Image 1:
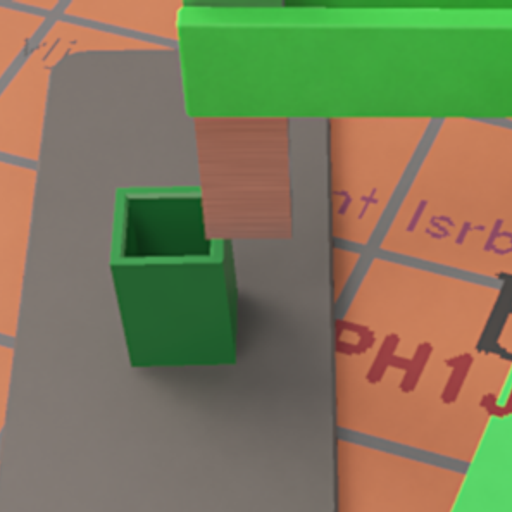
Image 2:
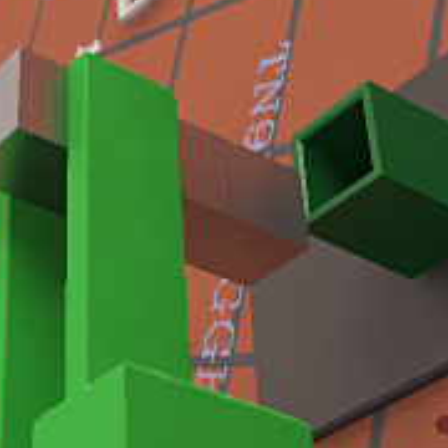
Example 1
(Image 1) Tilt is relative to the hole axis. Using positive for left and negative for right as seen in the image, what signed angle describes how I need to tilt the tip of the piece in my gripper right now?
-2°
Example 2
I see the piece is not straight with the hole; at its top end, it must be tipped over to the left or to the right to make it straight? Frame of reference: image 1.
It must be tipped to the left.
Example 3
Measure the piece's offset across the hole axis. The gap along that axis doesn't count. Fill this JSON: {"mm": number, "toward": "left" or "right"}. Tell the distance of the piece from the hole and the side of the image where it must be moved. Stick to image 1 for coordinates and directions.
{"mm": 11.0, "toward": "left"}
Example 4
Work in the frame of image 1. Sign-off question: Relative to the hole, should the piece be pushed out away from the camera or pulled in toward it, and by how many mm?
Out away from the camera, 6.3 mm
